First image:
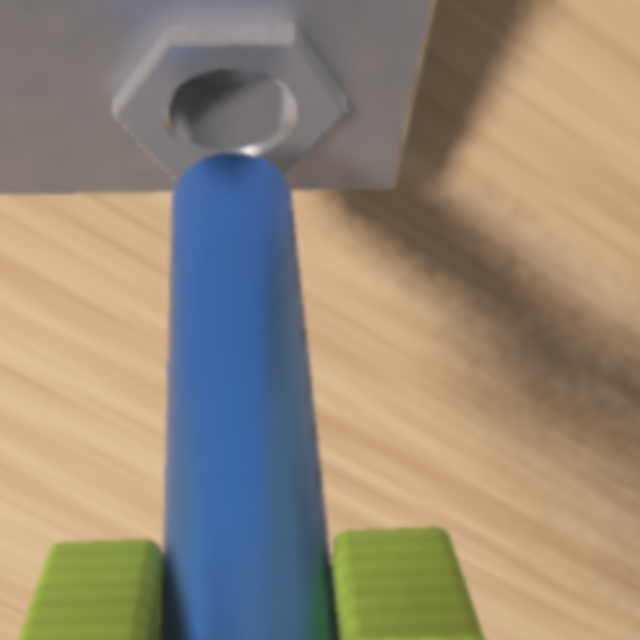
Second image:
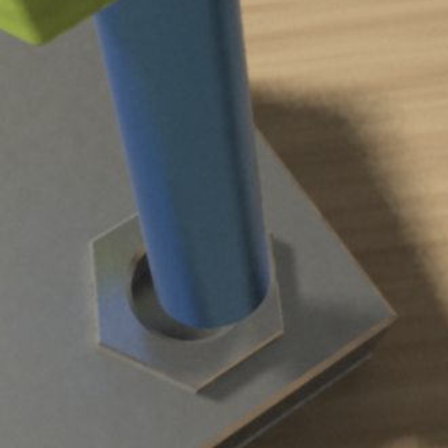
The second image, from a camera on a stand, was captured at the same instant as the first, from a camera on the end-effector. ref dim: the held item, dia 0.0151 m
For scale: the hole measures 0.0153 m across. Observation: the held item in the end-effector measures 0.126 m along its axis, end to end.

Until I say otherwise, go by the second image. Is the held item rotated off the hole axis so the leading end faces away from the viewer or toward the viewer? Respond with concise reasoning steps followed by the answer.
Leading end at (212, 279)
30 mm back along its center line: (187, 131)
If it were straight, that would be at (246, 196)
The difference has a component of 46.1 px away from the viewer
At about 8.05 px/mm, that's 46.1 / 8.05 = 5.7 mm
Its tail end leans asin(5.7 / 30) = 11° that way, so its leading end points toward the viewer
=> toward
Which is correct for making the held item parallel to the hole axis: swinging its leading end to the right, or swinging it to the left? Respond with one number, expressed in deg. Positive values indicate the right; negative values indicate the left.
-17
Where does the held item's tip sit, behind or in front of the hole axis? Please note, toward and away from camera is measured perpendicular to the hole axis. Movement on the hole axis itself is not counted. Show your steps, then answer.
The second image: leading end at (212, 279), hole at (187, 286)
The first image: leading end at (231, 205), hole at (229, 116)
Let g be the gap along the axis, d the offset away from the second image's camera, and s the offset to the right in the second image
s ≈ 2.8 mm
In the second image it looks 1.8 mm out along the axis: 0.33 g + 0.94 d - 0.02 s = 1.8
In the first image it looks 10.8 mm out along the axis: 0.76 g - 0.35 d + 0.55 s = 10.8
Solving: g = 11.3 mm, d = -2.0 mm
=> in front
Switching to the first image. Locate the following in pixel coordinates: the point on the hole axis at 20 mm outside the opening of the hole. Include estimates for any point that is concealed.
(234, 247)
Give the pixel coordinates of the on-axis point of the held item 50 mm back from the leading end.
(243, 494)
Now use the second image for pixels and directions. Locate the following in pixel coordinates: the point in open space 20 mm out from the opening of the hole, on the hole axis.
(205, 237)
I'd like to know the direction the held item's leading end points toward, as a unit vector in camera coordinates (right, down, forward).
[-0.03, 0.57, 0.82]
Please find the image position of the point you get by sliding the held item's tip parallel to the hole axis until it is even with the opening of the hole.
(202, 305)
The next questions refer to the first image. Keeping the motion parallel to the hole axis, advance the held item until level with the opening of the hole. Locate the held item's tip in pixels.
(229, 133)
